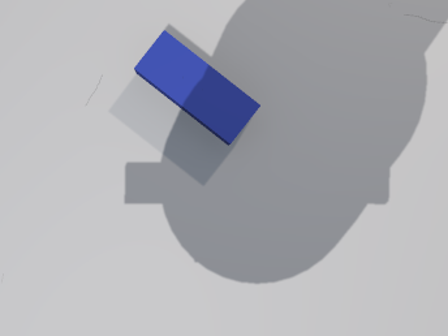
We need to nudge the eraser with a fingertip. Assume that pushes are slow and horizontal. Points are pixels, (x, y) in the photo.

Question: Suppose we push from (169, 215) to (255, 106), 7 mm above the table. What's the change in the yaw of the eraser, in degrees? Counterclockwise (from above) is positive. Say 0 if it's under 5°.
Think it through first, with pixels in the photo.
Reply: In the photo, it goes mostly up.
The center of mass is at (197, 89).
The push's line passes right of the center of mass.
Pushing up, right of the center of mass, turns it counterclockwise.
Answer: 36
